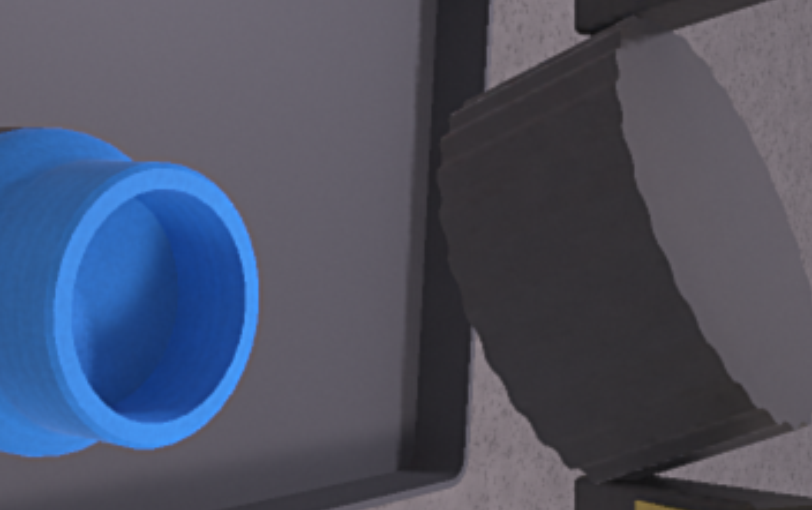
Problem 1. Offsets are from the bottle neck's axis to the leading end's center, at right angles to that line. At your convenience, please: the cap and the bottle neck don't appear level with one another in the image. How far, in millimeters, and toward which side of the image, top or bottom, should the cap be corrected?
Toward the bottom, 6.2 mm
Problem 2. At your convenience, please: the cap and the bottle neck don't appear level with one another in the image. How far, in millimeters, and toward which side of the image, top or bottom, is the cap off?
Toward the top, 6.2 mm
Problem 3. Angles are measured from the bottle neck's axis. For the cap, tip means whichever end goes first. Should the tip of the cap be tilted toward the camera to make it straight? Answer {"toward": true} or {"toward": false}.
{"toward": false}
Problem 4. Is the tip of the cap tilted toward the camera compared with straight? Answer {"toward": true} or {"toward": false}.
{"toward": true}
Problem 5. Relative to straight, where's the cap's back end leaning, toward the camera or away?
It's leaning away from the camera.
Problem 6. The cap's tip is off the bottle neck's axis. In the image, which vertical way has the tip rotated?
Down
